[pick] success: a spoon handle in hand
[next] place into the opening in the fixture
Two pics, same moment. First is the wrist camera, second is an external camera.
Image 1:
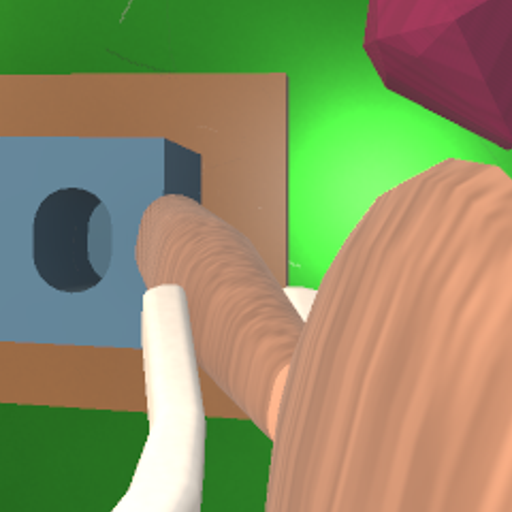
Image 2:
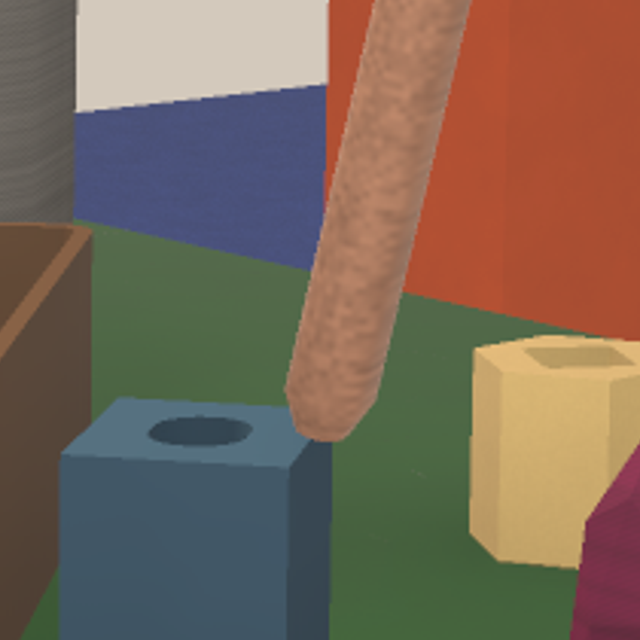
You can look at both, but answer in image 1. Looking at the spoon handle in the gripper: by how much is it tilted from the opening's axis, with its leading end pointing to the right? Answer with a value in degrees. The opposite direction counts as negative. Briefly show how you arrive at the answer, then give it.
Leading end at (170, 238)
50 mm back along its center line: (208, 286)
If it were straight, that would be at (89, 237)
The difference has a component of 116.4 px to the right
At about 10.95 px/mm, that's 116.4 / 10.95 = 10.6 mm
Its back end leans asin(10.6 / 50) = 12° that way, so its leading end points to the left
Answer: -12

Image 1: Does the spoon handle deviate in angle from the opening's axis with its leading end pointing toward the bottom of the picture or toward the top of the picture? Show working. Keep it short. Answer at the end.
Leading end at (170, 238)
50 mm back along its center line: (208, 286)
If it were straight, that would be at (89, 237)
The difference has a component of 48.2 px toward the bottom of the picture
At about 11.1 px/mm, that's 48.2 / 11.1 = 4.3 mm
Its back end leans asin(4.3 / 50) = 5° that way, so its leading end points toward the top of the picture
Answer: up

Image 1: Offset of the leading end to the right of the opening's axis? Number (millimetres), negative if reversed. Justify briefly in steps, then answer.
Leading end at (170, 238), opening at (72, 240)
Gap along the axis ≈ 0.7 mm
Pushed straight in, it lands at (170, 238)
Its miss has a component of 98.8 px to the right
Scale that way ≈ 7.74 px/mm
Offset = 98.8 / 7.74 = 12.8 mm
Answer: 12.8

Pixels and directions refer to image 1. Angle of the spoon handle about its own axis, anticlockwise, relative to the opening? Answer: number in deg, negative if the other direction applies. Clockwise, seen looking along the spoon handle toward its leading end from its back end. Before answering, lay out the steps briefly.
Across its leading end, its midline runs from (164, 265) to (175, 211)
Matched to the opening, that would run from (169, 265) to (170, 211)
So it's rolled about 11° clockwise
Answer: -11

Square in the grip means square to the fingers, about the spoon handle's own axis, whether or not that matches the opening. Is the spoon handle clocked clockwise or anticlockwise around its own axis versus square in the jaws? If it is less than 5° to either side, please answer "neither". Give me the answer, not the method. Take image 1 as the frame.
clockwise

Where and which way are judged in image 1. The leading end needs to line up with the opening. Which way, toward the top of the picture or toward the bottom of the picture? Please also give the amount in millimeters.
0.2 mm down
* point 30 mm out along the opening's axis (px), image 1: (12, 240)
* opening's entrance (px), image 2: (200, 431)
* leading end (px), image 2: (322, 430)
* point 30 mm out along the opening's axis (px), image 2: (204, 147)
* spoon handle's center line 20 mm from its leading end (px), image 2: (364, 250)
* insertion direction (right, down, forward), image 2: [-0.02, 0.99, 0.16]
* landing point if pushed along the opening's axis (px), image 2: (322, 436)

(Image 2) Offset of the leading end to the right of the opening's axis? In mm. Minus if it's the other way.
12.7
